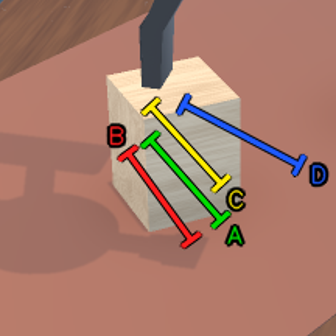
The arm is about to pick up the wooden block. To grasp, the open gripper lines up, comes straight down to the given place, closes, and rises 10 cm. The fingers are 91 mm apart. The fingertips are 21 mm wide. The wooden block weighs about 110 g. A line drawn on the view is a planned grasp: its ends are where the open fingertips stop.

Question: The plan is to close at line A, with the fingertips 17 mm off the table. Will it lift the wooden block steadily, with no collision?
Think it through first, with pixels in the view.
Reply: Open fingertips: (150, 139) and (220, 219)
Way in: clear.
The fingers overlap it by 50 mm from their tips.
Width at the pads: 51 mm
Once gripped, the pads press on it head-on.
Weight: about 110 g
Center of mass: (174, 143), 1 mm horizontally from the middle of where it's gripped
The pads can hold that.
Answer: Yes
